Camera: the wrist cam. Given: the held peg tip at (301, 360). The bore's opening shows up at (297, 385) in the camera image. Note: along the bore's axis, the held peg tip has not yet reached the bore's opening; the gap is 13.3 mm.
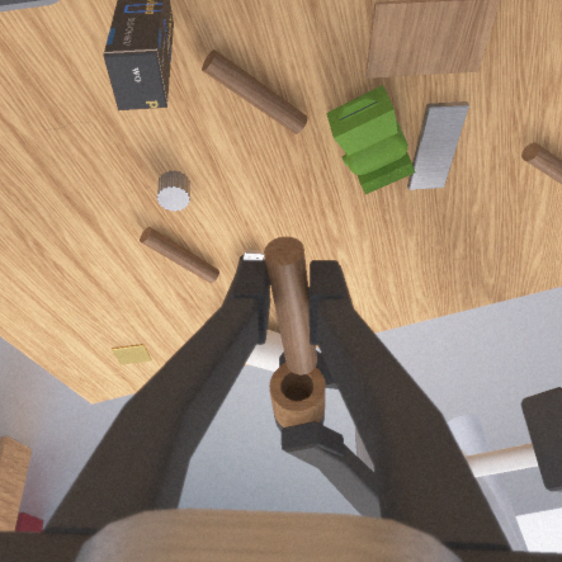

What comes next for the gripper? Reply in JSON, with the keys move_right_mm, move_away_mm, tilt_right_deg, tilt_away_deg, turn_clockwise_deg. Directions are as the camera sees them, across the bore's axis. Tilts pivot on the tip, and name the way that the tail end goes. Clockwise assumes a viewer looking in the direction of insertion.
{"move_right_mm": -2.6, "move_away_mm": -4.2, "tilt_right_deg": 3, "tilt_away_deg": -4, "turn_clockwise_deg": 0}
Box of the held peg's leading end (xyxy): [286, 347, 317, 374]
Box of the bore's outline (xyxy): [281, 370, 313, 400]
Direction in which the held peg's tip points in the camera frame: [0.12, 0.66, 0.75]
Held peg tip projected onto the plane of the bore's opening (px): (302, 375)
